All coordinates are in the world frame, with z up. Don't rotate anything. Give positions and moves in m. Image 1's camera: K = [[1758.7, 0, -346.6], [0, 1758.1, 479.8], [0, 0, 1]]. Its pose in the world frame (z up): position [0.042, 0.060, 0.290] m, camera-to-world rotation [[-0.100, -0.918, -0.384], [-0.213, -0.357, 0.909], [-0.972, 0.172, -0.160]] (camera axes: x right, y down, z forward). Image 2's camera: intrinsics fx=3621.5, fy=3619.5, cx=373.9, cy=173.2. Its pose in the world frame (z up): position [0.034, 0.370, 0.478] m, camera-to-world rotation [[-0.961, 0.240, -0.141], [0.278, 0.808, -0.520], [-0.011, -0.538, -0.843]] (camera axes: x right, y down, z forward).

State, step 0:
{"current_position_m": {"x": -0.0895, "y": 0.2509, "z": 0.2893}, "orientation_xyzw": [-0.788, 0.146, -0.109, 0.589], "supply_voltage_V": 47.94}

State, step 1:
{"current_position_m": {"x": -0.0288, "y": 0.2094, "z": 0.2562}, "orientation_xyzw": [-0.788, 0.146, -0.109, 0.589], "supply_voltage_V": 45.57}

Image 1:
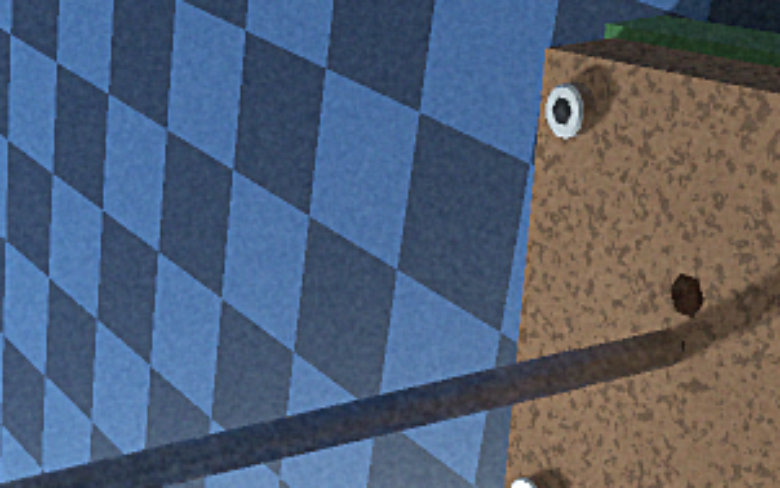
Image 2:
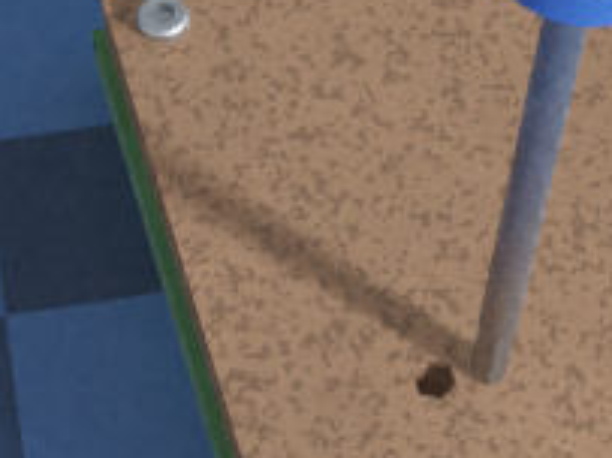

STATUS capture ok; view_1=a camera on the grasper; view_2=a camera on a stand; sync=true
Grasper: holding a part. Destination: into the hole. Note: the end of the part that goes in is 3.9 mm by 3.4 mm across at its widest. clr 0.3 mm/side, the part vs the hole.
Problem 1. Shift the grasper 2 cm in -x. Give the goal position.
{"x": -0.0488, "y": 0.2094, "z": 0.2562}
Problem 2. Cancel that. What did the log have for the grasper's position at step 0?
{"x": -0.0895, "y": 0.2509, "z": 0.2893}
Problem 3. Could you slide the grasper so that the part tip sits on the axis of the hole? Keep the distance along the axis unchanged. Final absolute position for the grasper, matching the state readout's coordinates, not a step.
{"x": -0.0234, "y": 0.2088, "z": 0.2562}
